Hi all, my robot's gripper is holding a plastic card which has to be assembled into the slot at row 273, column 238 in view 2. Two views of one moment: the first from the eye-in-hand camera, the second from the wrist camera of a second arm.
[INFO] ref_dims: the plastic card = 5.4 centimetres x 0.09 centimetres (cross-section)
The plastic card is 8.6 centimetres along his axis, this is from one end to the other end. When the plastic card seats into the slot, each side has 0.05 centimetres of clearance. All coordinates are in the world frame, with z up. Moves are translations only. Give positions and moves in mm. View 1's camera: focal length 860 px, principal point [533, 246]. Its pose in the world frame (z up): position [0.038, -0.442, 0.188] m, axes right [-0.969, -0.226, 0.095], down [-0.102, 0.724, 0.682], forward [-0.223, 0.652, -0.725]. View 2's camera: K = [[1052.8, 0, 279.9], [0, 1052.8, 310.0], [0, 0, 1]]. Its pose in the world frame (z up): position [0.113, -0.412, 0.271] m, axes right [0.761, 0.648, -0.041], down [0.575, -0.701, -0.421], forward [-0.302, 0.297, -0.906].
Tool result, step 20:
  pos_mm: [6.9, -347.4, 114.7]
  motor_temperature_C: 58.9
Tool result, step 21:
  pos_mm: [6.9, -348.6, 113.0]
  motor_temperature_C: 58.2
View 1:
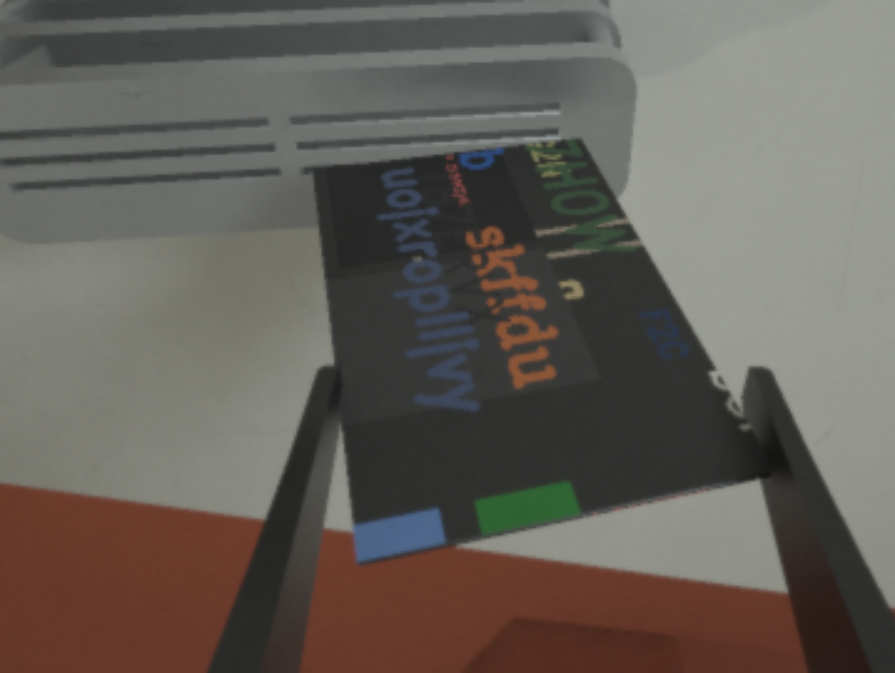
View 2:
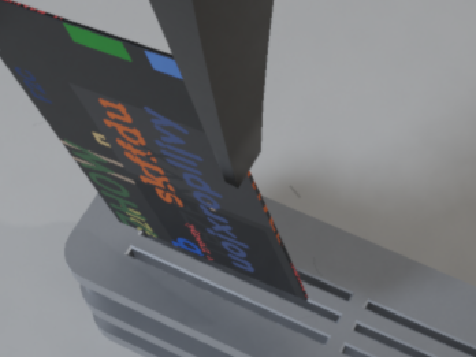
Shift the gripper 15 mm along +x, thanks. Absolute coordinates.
[21.9, -348.6, 113.0]
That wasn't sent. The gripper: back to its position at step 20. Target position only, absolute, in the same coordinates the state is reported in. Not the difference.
[6.9, -347.4, 114.7]
